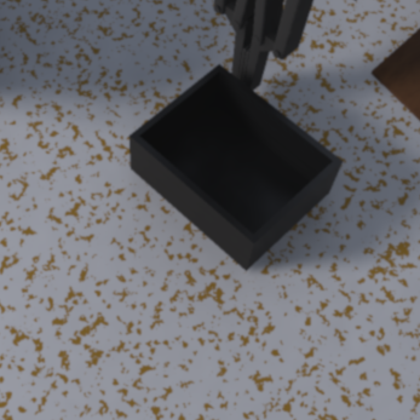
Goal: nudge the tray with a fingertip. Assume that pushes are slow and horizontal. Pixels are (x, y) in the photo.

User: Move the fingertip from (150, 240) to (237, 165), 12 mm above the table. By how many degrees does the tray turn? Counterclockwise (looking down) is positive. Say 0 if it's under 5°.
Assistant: 0
